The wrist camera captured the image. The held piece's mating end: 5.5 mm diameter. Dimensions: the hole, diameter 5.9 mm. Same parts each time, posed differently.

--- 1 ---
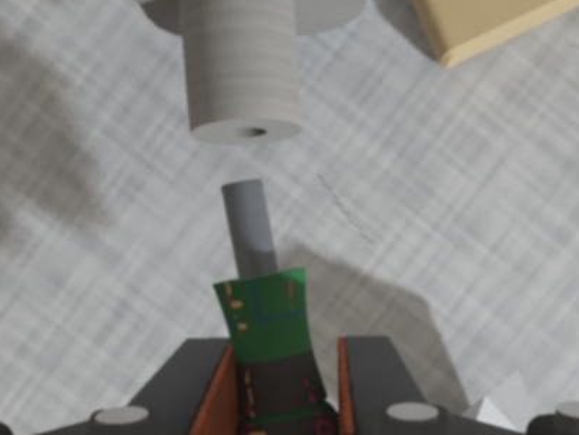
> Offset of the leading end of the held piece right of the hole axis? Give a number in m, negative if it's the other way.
-0.0012
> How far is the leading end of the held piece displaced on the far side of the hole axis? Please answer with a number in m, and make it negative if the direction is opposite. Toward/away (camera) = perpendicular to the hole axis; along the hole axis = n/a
-0.0110
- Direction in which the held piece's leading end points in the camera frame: [-0.17, -0.97, -0.19]
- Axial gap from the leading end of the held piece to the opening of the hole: 0.0088 m

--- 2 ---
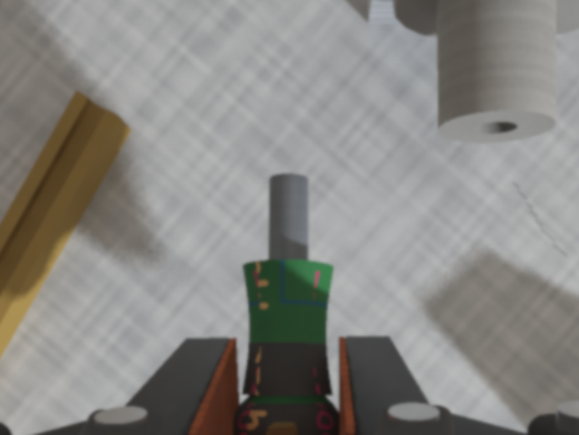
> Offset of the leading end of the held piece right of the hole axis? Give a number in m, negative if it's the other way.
-0.0283
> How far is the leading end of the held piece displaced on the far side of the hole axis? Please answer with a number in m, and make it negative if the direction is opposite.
-0.0037
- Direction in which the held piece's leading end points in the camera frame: [0.01, -1.00, 0.00]
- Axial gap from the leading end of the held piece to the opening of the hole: 0.0069 m

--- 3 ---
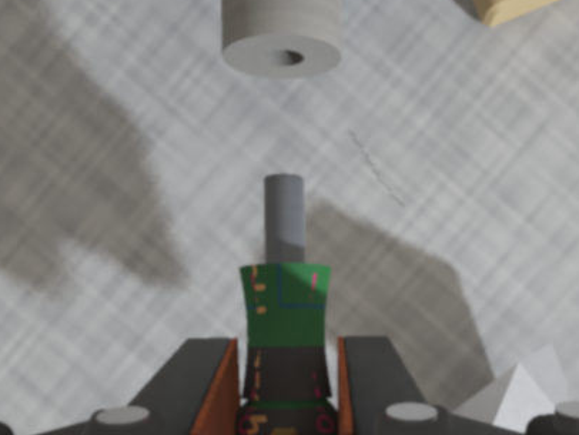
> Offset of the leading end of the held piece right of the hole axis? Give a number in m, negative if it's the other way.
0.0000
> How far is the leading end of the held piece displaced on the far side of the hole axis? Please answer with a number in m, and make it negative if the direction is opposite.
0.0000
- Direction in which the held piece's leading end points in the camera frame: [-0.01, -1.00, -0.05]
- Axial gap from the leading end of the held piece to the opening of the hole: 0.0158 m

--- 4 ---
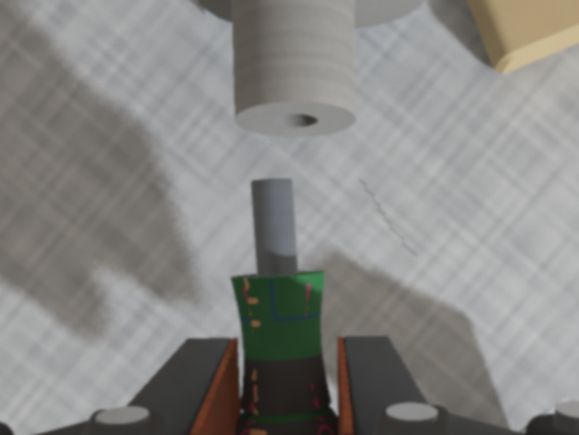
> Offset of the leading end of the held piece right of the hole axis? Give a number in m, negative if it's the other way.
-0.0033
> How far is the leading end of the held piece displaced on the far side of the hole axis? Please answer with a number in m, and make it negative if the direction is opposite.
-0.0023
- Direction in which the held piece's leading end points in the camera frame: [-0.05, -0.98, -0.20]
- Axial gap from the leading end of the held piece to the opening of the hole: 0.0081 m

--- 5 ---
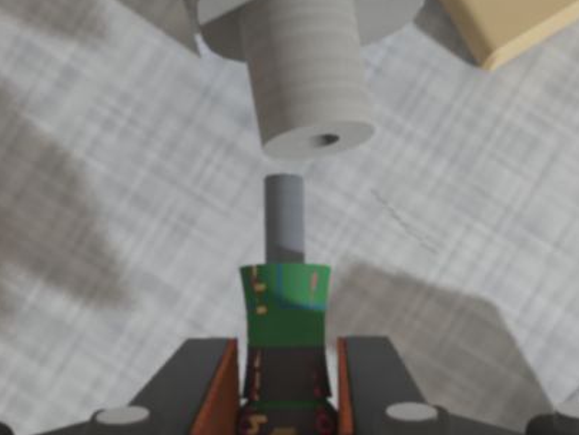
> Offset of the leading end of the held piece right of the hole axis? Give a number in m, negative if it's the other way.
-0.0056
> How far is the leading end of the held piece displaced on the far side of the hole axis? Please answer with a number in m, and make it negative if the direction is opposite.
-0.0038
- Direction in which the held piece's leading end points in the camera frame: [-0.01, -1.00, -0.05]
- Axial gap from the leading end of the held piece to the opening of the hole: 0.0050 m

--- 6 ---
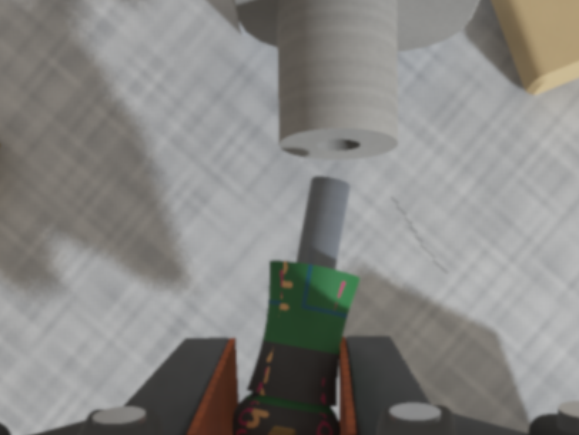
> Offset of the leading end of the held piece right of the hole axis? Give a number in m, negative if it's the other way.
-0.0011
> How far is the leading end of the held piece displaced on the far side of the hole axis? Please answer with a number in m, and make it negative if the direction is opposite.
0.0004
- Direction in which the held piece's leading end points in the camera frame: [0.18, -0.98, -0.04]
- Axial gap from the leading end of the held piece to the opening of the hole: 0.0048 m
